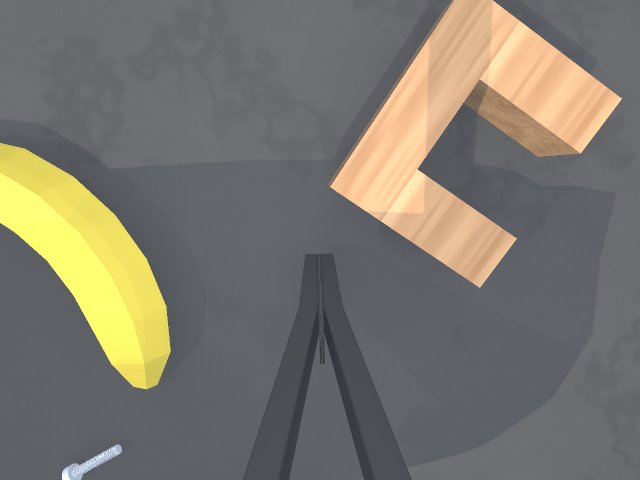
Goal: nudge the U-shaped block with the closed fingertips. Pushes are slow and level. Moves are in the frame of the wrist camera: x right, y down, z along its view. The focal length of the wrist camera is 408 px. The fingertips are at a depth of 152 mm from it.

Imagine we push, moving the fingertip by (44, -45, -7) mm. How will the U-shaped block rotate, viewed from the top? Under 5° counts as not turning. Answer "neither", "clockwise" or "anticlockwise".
neither

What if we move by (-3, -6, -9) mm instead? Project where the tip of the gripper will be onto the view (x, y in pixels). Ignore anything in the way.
(309, 254)

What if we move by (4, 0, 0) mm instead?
(331, 268)

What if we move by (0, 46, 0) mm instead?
(319, 390)
